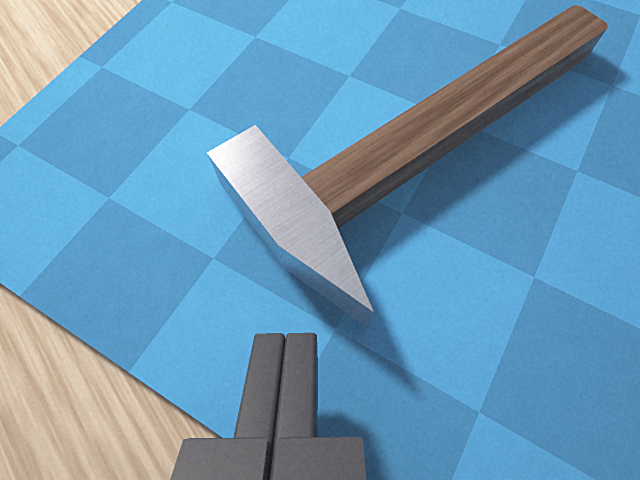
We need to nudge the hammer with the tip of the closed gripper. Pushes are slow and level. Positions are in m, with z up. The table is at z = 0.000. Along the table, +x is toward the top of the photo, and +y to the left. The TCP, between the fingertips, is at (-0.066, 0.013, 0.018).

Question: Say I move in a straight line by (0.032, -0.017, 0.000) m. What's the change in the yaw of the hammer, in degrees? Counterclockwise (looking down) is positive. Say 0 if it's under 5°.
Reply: 18

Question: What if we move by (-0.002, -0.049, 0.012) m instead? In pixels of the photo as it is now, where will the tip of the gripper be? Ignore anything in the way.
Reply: (449, 350)
